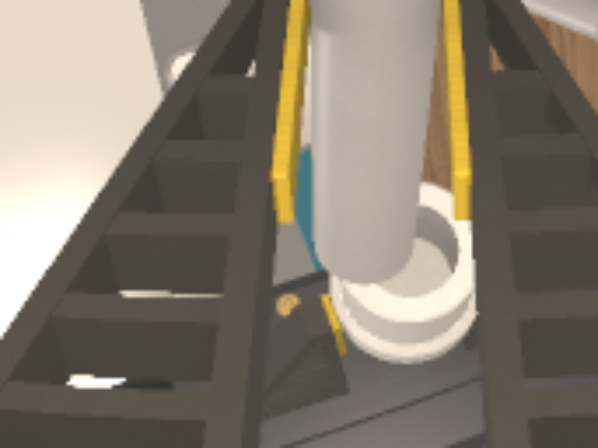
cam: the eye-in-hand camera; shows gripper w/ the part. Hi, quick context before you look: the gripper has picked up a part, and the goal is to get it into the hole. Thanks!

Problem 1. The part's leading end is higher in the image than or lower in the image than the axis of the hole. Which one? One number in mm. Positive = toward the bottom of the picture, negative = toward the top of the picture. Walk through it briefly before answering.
Tip at (363, 240), hole at (409, 249)
Gap along the axis ≈ 5.9 mm
Pushed straight in, it lands at (364, 251)
Its miss has a component of 2.1 px toward the bottom of the picture
Scale that way ≈ 7.88 px/mm
Offset = 2.1 / 7.88 = 0.3 mm
=> 0.3
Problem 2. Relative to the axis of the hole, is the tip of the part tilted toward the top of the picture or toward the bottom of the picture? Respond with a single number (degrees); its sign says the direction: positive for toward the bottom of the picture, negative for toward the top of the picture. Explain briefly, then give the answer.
Tip at (363, 240)
30 mm back along its center line: (370, 95)
If it were straight, that would be at (359, 172)
The difference has a component of 81.2 px toward the top of the picture
At about 9.75 px/mm, that's 81.2 / 9.75 = 8.3 mm
Its back end leans asin(8.3 / 30) = 16° that way, so its tip points toward the bottom of the picture
=> 16
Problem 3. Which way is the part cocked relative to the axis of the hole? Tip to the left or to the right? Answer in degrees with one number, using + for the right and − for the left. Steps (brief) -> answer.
Tip at (363, 240)
30 mm back along its center line: (370, 95)
If it were straight, that would be at (359, 172)
The difference has a component of 9.2 px to the right
At about 10.35 px/mm, that's 9.2 / 10.35 = 0.9 mm
Its back end leans asin(0.9 / 30) = 2° that way, so its tip points to the left
=> -2
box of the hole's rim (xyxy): [360, 203, 459, 297]
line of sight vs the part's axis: 29°
